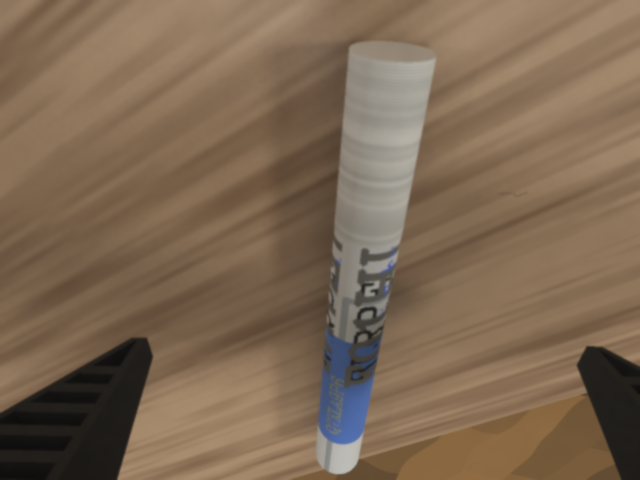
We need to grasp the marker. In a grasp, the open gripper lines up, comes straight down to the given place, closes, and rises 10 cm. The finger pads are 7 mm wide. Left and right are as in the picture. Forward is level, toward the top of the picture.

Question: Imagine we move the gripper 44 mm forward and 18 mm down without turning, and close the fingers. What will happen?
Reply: It's held firmly, and lifts cleanly.
